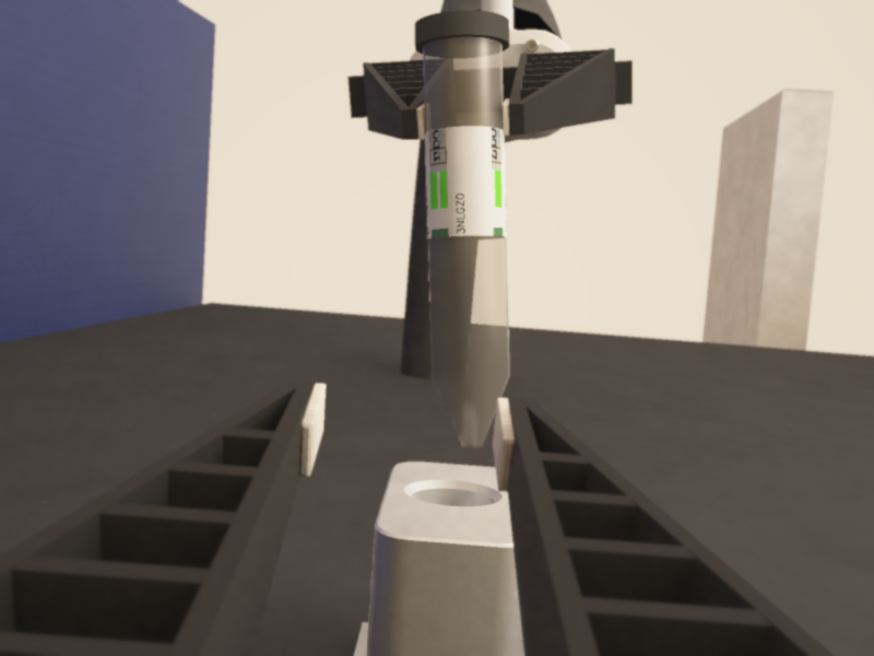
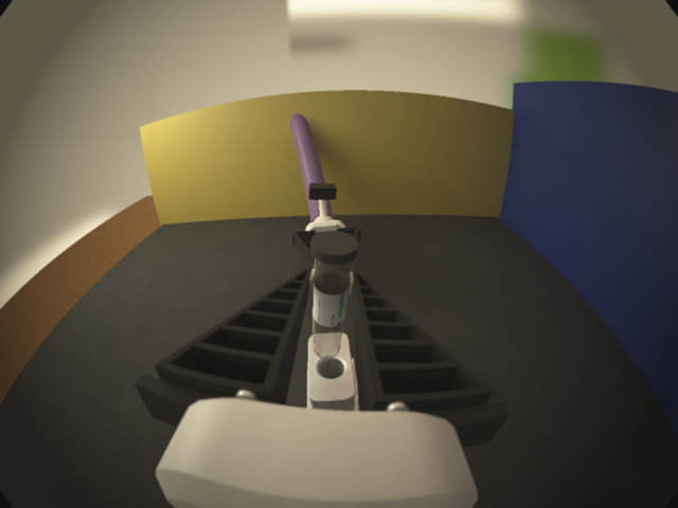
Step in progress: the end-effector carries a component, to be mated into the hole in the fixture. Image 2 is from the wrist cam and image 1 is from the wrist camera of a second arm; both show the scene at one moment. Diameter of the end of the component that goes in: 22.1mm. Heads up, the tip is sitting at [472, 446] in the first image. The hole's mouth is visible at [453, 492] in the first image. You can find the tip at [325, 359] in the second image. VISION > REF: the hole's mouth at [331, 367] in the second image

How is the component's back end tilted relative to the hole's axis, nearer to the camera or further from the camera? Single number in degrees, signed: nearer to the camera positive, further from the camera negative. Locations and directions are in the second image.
4

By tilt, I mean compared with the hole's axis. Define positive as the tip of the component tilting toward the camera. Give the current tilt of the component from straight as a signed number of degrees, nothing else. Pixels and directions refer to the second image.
-4

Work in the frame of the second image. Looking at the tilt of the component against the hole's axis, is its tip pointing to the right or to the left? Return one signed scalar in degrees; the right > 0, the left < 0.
-6

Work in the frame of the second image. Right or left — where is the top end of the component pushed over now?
It is pushed over to the right.

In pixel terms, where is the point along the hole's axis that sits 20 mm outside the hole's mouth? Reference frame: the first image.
[458, 423]

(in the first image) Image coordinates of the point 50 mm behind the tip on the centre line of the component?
[468, 269]

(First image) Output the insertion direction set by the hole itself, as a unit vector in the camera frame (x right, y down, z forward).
[-0.07, 0.99, 0.10]

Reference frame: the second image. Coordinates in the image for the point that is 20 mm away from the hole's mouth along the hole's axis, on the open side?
[330, 353]

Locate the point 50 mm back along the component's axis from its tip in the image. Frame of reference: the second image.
[328, 323]

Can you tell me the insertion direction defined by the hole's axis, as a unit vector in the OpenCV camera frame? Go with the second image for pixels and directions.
[0.03, 0.87, 0.50]

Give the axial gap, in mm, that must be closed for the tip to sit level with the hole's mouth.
13.4 mm

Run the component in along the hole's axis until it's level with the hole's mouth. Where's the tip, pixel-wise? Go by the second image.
[326, 368]

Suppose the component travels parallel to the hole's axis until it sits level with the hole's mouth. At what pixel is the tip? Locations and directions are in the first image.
[469, 492]

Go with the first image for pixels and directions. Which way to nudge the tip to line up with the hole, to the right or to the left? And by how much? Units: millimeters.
left, 4.5 mm
